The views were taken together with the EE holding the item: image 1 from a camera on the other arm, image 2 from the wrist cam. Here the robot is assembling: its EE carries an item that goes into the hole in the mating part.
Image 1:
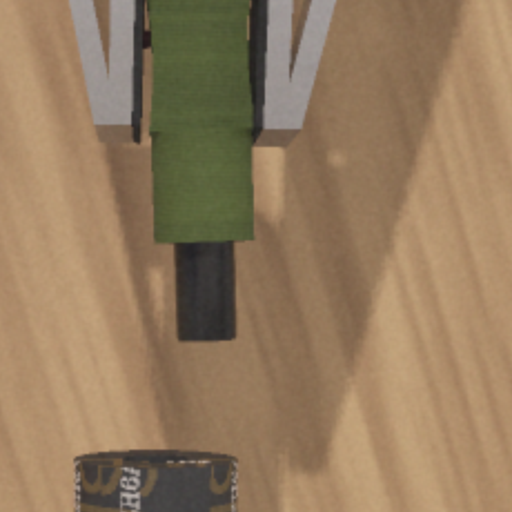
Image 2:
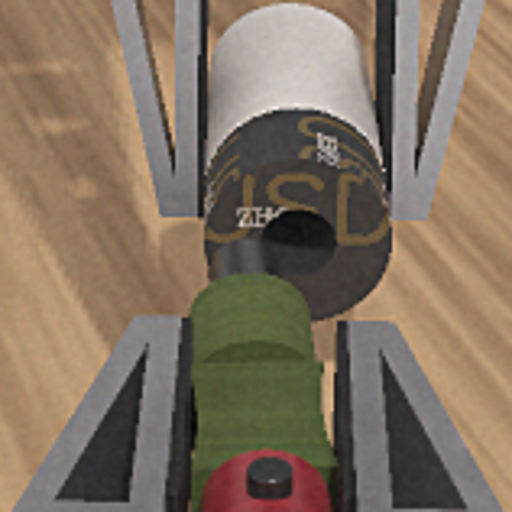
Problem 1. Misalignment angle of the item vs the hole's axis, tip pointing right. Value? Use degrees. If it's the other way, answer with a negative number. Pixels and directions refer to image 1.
2
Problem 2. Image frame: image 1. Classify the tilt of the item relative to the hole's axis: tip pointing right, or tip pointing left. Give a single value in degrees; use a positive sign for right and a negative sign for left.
2
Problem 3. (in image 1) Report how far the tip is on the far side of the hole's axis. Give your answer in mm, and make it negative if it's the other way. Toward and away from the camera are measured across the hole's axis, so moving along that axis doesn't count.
-5
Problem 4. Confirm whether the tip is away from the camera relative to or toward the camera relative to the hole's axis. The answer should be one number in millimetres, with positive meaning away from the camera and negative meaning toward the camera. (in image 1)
-5
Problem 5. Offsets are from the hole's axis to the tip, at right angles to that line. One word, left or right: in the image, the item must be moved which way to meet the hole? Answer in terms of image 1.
left
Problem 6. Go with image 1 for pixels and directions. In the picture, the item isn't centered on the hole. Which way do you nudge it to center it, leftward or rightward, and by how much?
Leftward, 6 mm
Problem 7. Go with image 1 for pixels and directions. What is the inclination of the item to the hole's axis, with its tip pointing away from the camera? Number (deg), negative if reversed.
1
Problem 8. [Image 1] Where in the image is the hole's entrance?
[155, 458]
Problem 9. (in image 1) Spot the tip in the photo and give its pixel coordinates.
[206, 339]
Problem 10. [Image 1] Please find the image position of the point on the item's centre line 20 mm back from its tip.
[201, 160]
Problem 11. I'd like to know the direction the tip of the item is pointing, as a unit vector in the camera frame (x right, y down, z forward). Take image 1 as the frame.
[0.04, 0.99, 0.16]
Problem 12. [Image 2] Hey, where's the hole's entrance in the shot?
[298, 243]
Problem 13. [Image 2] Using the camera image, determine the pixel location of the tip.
[243, 268]
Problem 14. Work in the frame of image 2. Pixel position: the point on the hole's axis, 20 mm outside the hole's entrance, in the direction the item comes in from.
[304, 345]
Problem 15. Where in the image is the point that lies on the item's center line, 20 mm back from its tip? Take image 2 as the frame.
[253, 377]
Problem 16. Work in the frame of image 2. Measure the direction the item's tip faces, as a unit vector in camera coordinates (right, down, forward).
[-0.04, -0.46, 0.89]
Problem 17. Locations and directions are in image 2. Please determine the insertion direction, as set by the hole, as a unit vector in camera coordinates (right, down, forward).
[0.00, -0.48, 0.88]
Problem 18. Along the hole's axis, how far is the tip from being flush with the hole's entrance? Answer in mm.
14 mm
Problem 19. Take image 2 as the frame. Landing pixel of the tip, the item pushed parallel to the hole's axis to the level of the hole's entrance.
[242, 199]
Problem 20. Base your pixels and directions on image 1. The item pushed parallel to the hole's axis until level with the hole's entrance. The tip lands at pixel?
[205, 463]
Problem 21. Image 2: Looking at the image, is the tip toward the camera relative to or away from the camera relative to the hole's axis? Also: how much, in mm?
5 mm toward
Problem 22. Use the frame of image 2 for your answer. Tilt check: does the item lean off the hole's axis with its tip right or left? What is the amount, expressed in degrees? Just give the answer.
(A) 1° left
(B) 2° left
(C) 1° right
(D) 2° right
B
